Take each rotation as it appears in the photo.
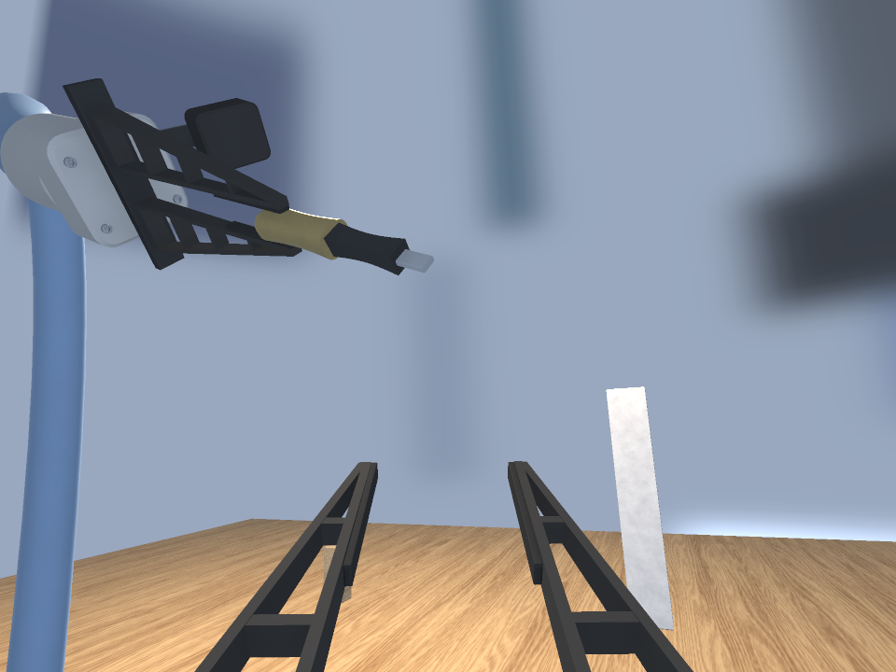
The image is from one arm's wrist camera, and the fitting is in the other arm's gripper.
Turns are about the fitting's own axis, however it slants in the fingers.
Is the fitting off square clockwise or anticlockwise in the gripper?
anticlockwise
